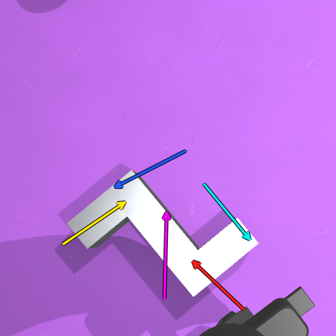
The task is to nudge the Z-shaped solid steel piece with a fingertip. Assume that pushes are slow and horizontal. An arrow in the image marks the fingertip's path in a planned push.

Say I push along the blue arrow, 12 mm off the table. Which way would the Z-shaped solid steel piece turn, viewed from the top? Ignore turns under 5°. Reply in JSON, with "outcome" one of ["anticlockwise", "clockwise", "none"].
{"outcome": "anticlockwise"}
